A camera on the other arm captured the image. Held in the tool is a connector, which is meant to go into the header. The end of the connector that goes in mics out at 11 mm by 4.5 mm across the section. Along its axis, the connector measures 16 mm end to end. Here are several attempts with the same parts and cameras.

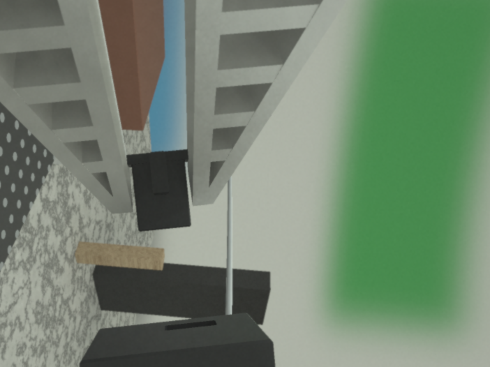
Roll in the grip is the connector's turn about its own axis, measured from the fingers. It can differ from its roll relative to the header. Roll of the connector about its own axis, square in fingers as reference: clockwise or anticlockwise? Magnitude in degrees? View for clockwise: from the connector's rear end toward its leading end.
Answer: 0°
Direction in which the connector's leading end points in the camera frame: [0.10, 0.99, 0.07]

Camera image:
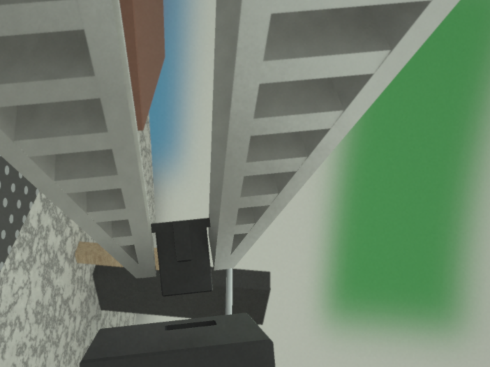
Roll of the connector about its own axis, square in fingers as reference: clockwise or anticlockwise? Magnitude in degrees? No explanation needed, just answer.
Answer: 0°
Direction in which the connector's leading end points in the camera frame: [0.10, 0.99, 0.07]

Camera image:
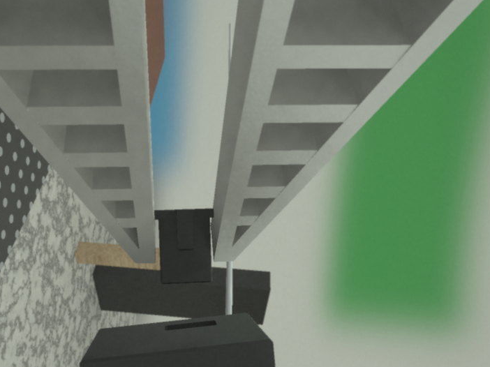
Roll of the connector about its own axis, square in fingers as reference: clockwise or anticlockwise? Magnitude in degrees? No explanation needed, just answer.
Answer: 0°
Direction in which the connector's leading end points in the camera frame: [0.04, 1.00, 0.07]

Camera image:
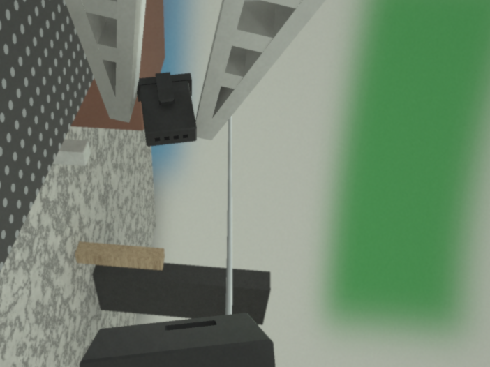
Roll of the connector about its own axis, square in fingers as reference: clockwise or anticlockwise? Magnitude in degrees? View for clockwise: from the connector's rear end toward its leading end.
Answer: 9° clockwise
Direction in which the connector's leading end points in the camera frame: [0.13, 0.88, -0.45]

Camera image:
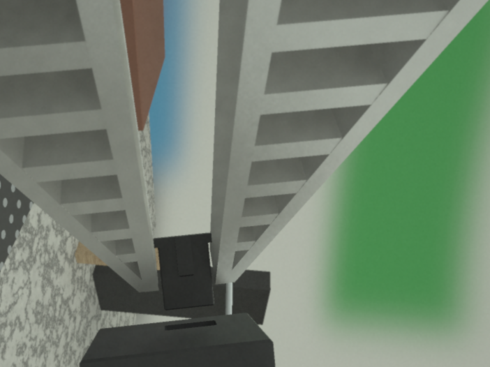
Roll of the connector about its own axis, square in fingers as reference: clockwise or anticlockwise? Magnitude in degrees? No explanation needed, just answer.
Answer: 0°
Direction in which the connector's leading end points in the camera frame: [0.10, 0.99, 0.07]

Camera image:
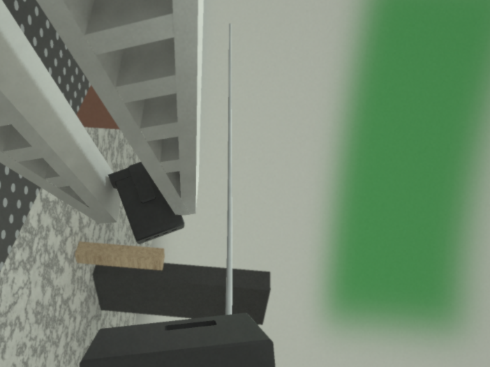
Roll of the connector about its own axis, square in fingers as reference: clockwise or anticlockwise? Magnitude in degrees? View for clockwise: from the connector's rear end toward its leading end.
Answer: 20° anticlockwise
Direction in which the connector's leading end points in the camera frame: [0.35, 0.93, -0.14]

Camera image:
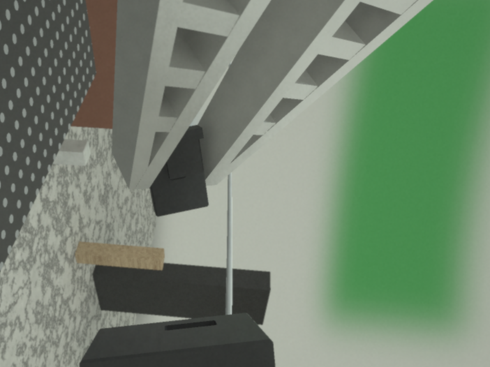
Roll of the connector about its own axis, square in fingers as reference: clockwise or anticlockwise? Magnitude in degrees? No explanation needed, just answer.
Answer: 27° clockwise
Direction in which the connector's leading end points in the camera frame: [0.16, 0.91, 0.38]
